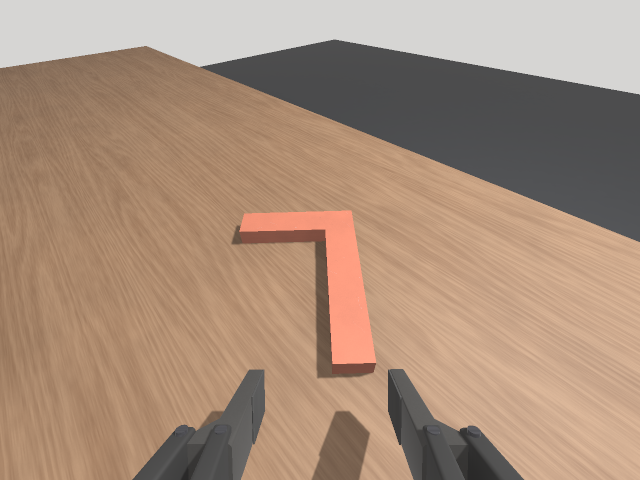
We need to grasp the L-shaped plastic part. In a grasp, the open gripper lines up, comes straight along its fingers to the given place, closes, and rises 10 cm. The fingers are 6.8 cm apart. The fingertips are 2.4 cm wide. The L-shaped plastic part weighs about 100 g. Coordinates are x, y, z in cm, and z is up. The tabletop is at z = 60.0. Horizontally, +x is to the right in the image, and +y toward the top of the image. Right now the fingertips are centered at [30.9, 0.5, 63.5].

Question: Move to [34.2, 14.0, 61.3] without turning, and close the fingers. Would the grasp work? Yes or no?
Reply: Yes

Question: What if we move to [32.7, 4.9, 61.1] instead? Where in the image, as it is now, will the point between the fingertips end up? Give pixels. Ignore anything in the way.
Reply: [350, 336]

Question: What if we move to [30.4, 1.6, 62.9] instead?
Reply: [317, 374]

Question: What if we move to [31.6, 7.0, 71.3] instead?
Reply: [337, 204]

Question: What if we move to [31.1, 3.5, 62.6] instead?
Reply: [328, 345]

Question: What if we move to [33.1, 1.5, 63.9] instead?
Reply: [365, 369]
